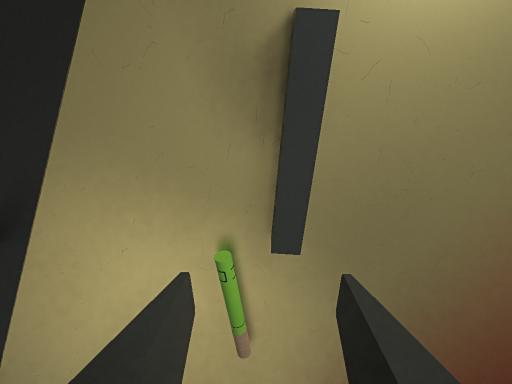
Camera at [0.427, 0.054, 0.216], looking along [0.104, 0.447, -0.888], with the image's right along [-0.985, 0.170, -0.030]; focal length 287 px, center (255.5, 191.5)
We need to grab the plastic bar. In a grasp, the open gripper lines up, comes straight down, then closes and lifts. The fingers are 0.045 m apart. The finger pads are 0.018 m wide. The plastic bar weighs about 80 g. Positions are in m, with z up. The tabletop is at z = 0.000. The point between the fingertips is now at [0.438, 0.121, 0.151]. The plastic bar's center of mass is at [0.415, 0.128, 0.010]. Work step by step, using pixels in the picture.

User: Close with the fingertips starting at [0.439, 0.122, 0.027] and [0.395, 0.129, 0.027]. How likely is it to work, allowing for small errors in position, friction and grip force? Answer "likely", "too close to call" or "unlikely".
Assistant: Open fingertips: [263, 155] and [328, 155]
Their height above the table: 0.027 m
Way in: clear.
Between the pads: nothing. They close 0.007 m short of it.
Answer: unlikely
